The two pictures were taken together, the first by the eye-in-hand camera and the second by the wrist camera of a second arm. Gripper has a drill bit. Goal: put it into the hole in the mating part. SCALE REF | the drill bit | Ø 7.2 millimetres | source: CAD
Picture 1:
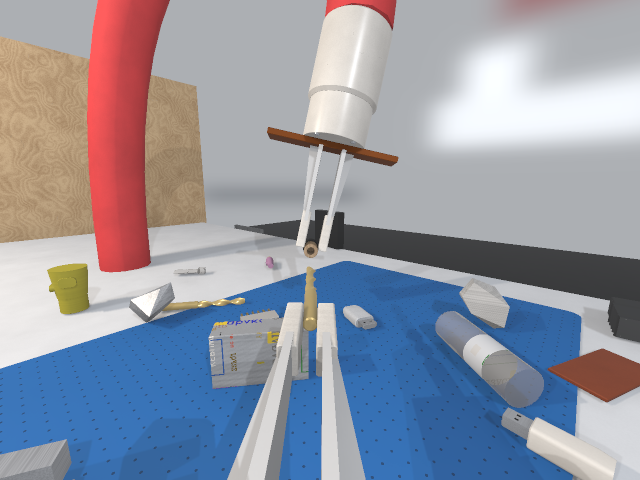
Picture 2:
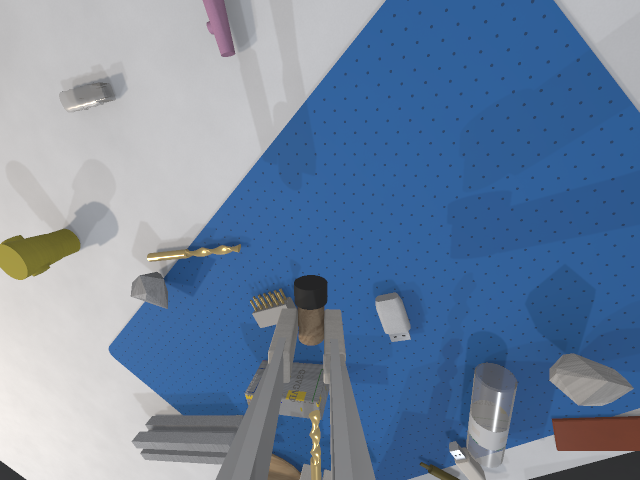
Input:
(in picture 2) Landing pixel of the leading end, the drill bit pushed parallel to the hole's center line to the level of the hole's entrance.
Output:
x=313, y=332

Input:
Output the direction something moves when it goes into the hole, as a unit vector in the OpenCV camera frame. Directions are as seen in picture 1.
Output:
[-0.04, -0.13, 0.99]

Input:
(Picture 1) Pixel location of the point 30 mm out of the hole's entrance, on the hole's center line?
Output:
x=311, y=257

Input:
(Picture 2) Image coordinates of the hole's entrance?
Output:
x=311, y=337

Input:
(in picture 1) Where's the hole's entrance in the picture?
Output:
x=310, y=251

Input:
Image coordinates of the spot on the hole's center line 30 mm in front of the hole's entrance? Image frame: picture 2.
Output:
x=312, y=381

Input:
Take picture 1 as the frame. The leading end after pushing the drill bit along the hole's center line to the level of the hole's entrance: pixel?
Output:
x=310, y=255

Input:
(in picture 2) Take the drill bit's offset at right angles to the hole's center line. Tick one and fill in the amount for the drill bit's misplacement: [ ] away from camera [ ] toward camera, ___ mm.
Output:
Away from camera, 4.2 mm

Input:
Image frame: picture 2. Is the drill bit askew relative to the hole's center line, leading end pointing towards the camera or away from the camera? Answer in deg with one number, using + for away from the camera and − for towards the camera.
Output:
-5

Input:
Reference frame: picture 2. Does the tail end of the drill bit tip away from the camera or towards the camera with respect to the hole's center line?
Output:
Away

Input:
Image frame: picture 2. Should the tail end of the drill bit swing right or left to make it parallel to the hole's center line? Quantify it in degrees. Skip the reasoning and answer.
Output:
1° left

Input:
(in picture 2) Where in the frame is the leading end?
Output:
x=314, y=413

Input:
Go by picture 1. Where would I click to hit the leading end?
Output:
x=311, y=269

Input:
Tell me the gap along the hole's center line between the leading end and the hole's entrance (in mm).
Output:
58.8
